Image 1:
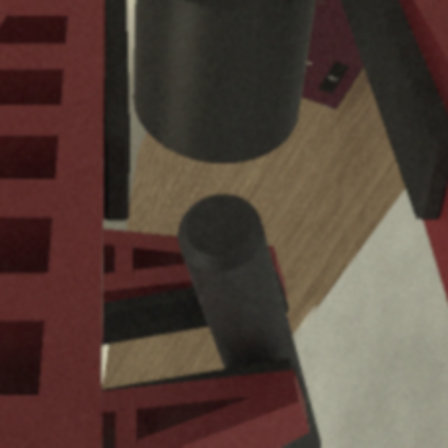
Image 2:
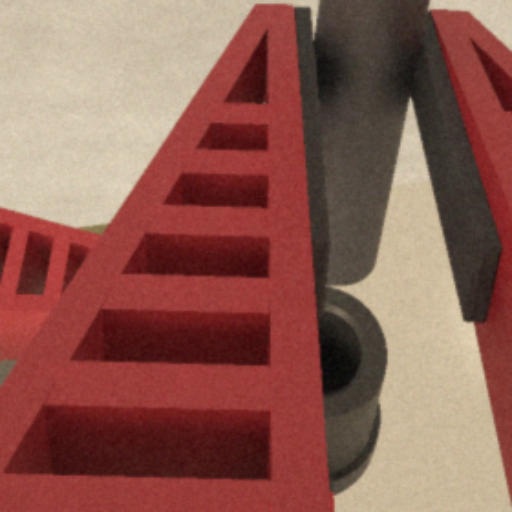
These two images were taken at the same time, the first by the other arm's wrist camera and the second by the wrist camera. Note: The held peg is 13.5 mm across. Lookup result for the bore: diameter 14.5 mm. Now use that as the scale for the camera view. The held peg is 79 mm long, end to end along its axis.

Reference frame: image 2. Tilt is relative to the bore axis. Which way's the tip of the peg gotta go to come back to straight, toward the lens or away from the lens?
Away
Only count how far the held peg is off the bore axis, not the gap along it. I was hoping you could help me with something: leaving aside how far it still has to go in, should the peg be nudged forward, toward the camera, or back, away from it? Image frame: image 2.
forward
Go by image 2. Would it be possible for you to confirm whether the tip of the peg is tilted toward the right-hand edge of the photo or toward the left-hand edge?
It is tilted toward the left-hand edge.
